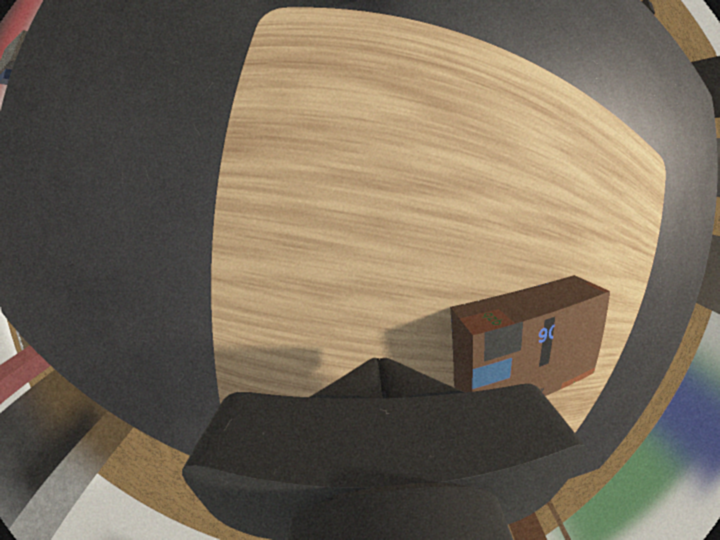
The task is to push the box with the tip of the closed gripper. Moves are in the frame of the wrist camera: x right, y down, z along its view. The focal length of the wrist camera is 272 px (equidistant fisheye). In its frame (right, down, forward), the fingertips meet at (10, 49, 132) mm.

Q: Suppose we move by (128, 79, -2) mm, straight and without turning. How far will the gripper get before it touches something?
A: All the way

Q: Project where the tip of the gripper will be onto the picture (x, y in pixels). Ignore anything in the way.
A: (552, 448)

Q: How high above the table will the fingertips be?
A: 54 mm

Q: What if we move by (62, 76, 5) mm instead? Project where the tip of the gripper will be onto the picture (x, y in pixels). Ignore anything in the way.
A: (469, 461)

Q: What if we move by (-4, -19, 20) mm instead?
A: (370, 322)

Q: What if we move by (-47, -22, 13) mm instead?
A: (292, 319)

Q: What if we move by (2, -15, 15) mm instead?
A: (380, 331)

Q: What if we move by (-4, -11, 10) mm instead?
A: (369, 342)
